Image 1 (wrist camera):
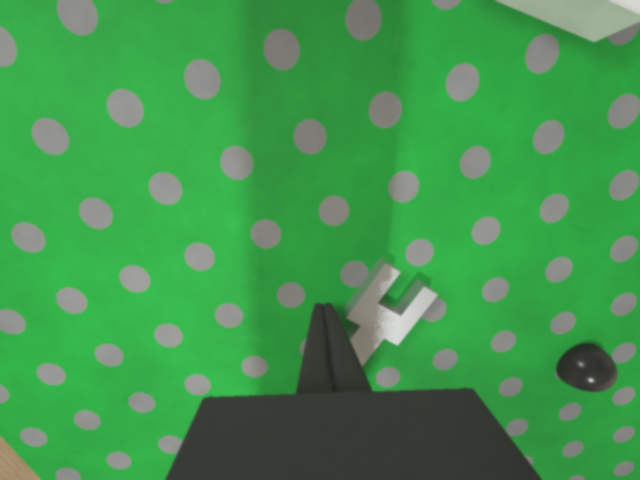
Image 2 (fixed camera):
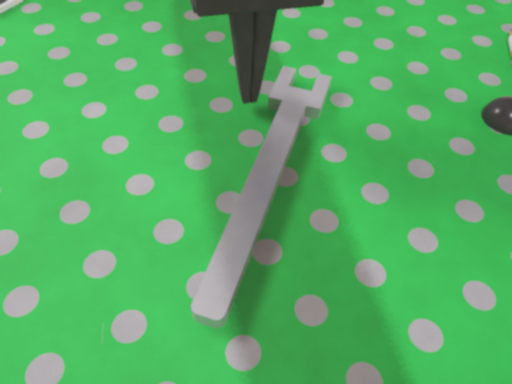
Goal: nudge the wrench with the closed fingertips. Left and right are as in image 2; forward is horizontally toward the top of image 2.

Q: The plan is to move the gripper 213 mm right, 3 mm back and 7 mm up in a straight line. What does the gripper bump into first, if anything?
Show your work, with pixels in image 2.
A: Path of the gripper's tip: (248, 99) to (497, 102)
Height above the table: 8 mm to 15 mm
After 10 mm, a finger hits the wrench at (268, 96).
Answer: The wrench
